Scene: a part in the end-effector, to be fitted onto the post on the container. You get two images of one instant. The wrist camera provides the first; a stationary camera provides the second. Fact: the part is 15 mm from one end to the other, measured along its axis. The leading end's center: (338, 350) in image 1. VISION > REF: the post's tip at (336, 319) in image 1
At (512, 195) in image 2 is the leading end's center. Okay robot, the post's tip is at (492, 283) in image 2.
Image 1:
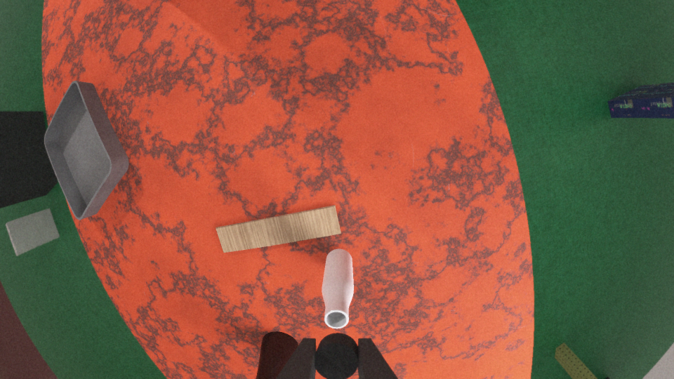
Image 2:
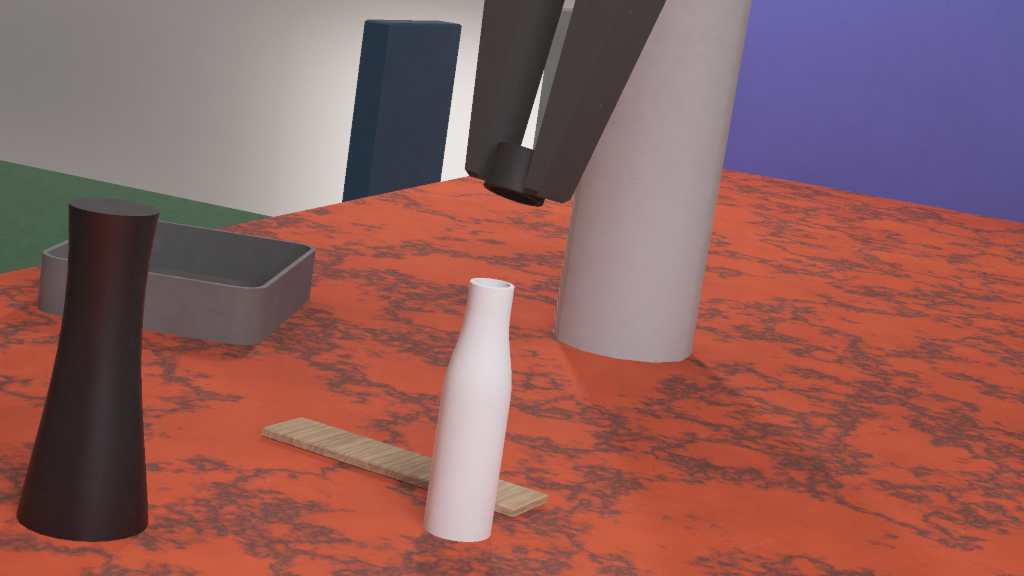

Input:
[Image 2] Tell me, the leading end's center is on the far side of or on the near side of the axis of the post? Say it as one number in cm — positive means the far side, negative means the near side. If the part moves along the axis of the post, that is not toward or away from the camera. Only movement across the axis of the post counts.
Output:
+0.05
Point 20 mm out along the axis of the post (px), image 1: (335, 341)
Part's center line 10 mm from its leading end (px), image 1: (336, 358)
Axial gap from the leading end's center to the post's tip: 2.94 cm
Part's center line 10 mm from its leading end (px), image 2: (522, 167)
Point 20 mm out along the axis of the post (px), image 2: (500, 223)
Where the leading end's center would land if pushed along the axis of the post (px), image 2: (500, 283)
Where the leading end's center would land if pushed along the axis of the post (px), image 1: (339, 317)
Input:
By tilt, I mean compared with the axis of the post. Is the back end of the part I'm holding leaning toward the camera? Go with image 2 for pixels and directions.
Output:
No.
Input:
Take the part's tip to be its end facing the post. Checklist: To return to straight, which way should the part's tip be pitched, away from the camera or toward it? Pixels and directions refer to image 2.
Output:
The tip should be pitched 18° away from the camera.
